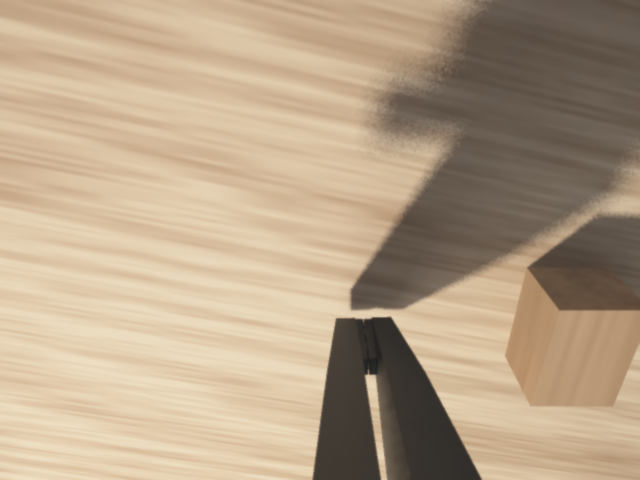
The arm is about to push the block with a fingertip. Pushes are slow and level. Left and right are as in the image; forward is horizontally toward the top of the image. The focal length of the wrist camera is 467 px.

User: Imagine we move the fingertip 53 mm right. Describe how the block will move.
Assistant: It slides along with almost no turn.

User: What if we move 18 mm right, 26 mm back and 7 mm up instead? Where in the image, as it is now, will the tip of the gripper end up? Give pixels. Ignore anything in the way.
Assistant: (420, 406)
